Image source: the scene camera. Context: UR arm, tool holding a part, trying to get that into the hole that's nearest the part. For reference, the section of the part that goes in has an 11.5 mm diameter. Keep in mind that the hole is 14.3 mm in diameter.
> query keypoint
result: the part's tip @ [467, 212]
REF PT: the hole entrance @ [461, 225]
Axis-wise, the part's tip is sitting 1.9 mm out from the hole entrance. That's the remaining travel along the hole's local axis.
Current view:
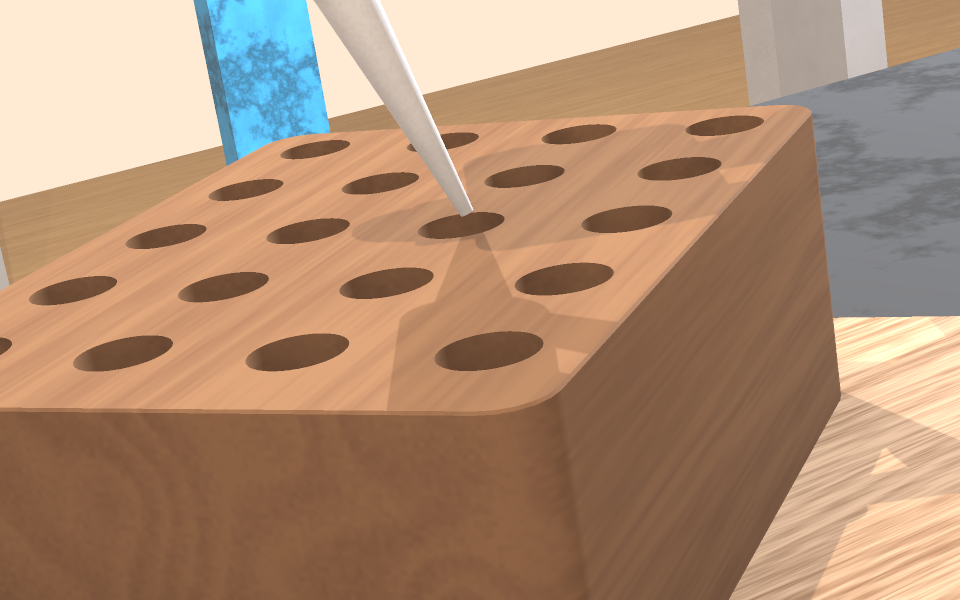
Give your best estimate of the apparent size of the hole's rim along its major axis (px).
88 px
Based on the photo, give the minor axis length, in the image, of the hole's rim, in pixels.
23 px
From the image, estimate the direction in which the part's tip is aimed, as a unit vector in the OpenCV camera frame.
[0.47, 0.84, 0.27]
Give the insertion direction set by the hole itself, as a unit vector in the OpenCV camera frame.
[0.15, 0.94, 0.30]
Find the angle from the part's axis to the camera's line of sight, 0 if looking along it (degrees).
76 degrees
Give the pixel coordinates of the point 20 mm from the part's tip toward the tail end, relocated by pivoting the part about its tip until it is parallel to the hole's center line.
[447, 92]
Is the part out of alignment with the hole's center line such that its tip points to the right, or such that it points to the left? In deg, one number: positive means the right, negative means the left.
19
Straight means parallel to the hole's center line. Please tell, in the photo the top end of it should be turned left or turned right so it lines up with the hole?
right
